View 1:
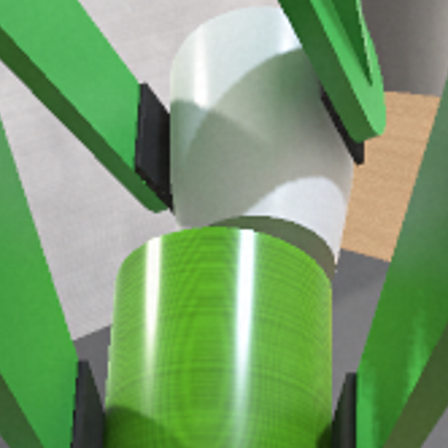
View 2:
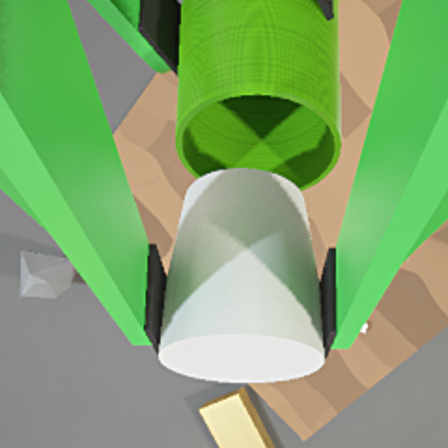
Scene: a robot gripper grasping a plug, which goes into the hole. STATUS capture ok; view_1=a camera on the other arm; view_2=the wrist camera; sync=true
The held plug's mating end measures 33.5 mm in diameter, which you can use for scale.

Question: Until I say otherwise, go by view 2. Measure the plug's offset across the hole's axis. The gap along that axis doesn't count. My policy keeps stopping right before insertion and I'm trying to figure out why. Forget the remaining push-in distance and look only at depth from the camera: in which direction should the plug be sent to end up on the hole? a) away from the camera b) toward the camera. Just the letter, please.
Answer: b

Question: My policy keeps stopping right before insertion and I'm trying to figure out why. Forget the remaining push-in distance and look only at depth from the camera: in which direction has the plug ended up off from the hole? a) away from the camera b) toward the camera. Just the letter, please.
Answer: a

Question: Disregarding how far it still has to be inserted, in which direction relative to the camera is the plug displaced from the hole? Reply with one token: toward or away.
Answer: away

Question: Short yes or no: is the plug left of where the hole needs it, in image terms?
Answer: Yes
